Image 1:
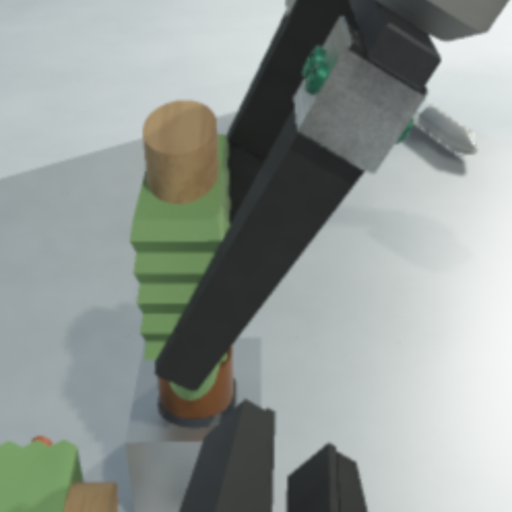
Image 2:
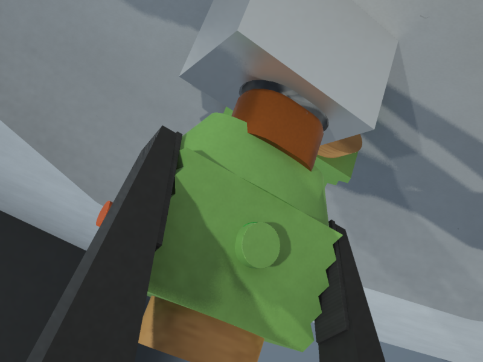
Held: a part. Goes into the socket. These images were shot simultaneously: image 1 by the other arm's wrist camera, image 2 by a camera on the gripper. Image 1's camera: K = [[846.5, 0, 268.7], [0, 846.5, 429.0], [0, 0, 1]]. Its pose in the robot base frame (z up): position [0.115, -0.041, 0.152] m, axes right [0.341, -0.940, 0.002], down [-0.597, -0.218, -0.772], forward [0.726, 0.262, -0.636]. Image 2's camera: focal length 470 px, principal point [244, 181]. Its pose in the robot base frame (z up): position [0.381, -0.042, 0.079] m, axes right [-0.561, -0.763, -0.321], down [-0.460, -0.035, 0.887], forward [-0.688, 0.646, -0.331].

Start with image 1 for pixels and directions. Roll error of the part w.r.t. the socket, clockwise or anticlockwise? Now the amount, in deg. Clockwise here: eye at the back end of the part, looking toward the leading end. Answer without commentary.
0.0°
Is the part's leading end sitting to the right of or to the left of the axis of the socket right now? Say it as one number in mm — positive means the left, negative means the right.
0.0
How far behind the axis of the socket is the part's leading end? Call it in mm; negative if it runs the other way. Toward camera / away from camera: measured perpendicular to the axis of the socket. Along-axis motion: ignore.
0.0
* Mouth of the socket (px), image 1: [197, 394]
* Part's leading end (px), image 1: [197, 388]
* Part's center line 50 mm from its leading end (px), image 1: [186, 223]
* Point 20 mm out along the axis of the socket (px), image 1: [193, 334]
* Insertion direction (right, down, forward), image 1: [0.00, 0.77, 0.64]
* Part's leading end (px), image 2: [281, 114]
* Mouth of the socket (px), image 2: [283, 109]
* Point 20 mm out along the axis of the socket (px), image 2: [263, 167]
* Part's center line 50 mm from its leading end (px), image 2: [226, 271]
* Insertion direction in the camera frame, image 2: [0.32, -0.89, 0.33]
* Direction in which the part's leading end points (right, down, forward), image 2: [0.32, -0.89, 0.33]
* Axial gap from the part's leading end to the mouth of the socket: 1.9 mm
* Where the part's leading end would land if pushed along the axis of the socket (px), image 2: [283, 109]
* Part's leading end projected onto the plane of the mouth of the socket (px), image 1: [197, 394]
